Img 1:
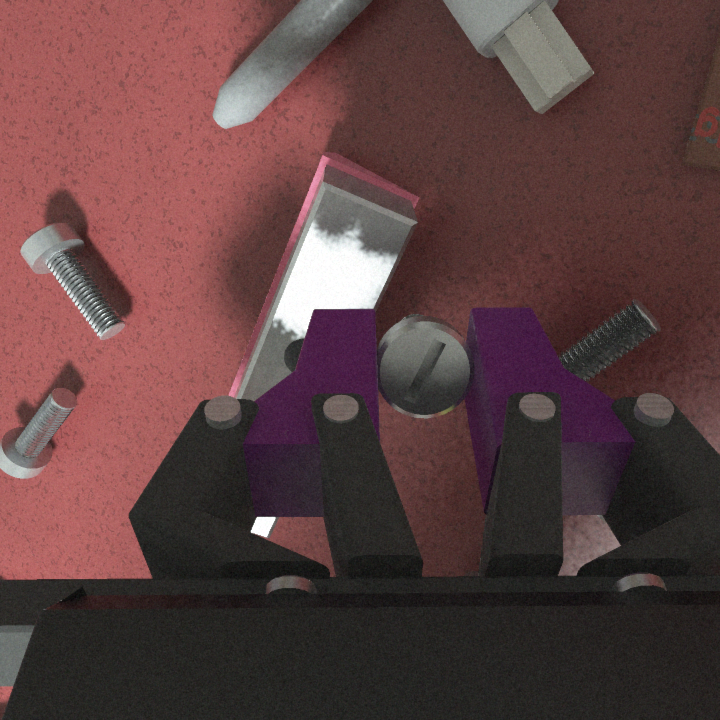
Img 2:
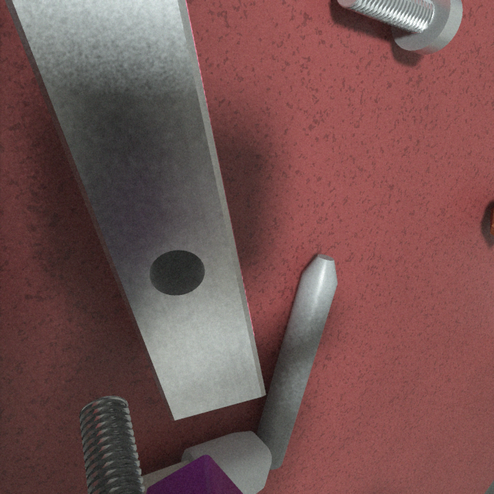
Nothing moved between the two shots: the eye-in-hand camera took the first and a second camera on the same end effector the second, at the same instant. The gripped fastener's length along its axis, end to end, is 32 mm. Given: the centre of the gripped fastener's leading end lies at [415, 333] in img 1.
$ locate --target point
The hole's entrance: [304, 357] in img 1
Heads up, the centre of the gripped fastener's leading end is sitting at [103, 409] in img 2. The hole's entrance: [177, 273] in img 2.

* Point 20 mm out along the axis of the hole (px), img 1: [297, 404]
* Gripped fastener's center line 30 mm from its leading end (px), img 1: [424, 369]
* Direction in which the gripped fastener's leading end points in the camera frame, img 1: [0.04, -0.22, 0.97]
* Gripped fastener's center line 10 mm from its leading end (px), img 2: [112, 467]
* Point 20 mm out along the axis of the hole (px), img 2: [189, 363]
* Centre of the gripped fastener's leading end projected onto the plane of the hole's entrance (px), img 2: [106, 372]
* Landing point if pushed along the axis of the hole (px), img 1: [412, 317]

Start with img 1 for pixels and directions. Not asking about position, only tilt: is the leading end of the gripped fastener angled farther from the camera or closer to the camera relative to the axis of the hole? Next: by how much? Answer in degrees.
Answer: Farther, 13°

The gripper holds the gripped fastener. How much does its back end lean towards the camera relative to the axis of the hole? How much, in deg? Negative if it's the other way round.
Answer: 13

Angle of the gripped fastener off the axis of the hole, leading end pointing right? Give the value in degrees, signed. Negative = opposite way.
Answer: 2

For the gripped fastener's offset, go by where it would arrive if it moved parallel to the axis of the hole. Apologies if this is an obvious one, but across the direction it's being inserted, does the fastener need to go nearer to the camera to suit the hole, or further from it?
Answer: further

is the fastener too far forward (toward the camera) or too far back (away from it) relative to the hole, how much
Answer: too far forward, 9 mm
